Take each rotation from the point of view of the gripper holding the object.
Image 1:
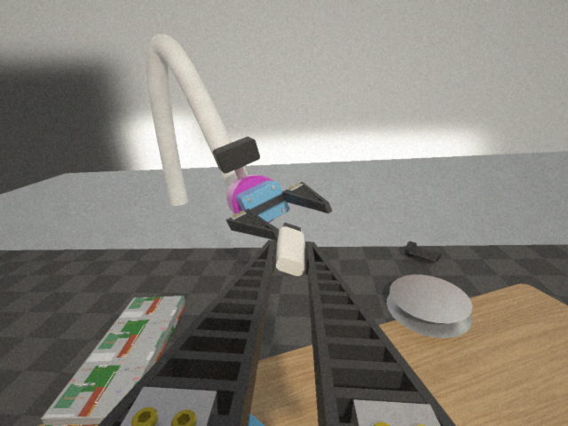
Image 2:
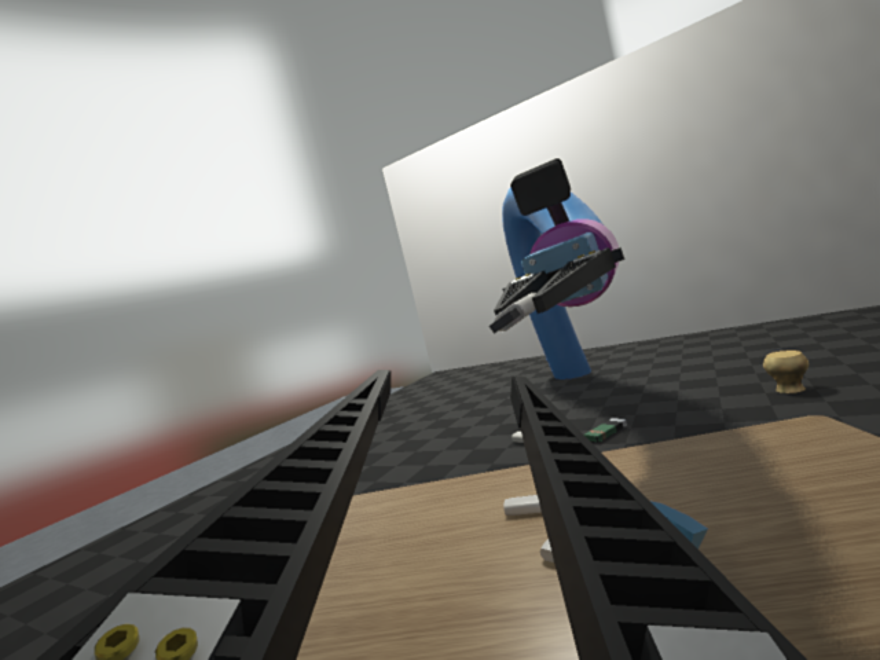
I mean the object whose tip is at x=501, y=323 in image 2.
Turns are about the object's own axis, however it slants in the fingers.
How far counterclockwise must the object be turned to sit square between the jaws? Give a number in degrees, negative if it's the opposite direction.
18
